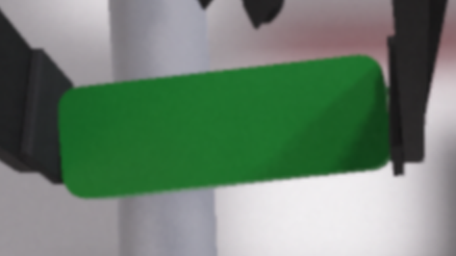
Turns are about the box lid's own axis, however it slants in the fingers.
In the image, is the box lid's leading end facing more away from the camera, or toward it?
Away
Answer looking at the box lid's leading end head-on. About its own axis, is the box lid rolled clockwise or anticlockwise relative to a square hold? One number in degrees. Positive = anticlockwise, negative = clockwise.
-4.5
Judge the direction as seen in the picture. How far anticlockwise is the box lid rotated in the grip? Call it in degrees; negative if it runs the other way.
4.5
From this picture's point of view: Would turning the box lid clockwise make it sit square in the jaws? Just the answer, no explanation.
Yes
